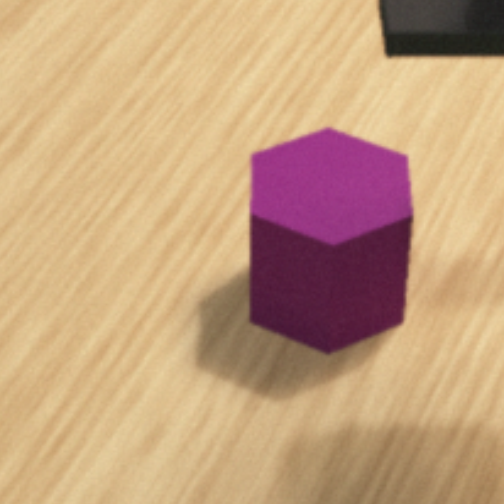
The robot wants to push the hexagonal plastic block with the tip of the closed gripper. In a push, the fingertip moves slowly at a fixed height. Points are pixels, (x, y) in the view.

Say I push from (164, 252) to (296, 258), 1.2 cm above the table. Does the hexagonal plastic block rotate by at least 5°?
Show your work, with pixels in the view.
In the view, it goes mostly right.
The center of mass is at (328, 239). Projected to the push's height, it's at (327, 259).
The push's line passes through the center of mass.
Pushing right, through the center of mass, slides it with almost no turn.
Answer: No
